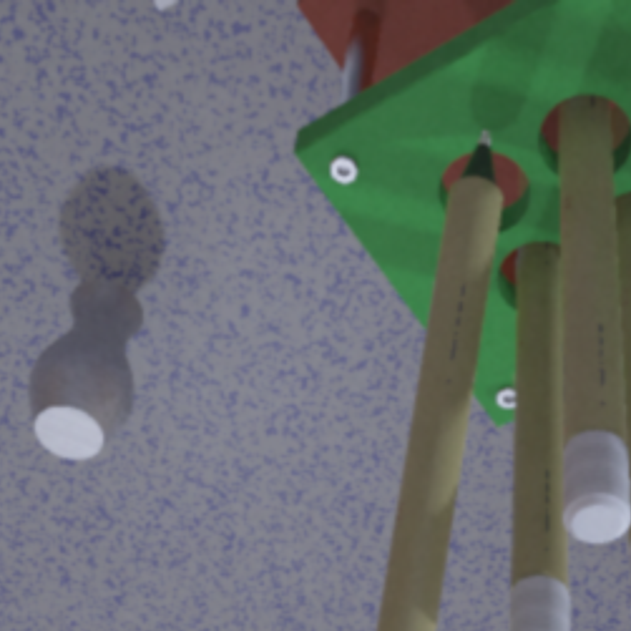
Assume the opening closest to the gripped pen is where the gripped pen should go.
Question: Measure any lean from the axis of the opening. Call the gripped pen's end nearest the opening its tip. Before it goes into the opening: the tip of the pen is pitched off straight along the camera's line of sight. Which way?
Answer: Toward the lens
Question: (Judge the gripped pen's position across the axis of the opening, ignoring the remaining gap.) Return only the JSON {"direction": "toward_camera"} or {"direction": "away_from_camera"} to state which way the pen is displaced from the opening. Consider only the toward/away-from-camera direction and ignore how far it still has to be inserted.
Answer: {"direction": "toward_camera"}
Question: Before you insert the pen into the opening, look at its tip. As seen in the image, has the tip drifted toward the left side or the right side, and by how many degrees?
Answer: The right side, 5 degrees
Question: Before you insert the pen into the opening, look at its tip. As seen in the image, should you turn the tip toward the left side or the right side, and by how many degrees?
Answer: The left side, 5 degrees
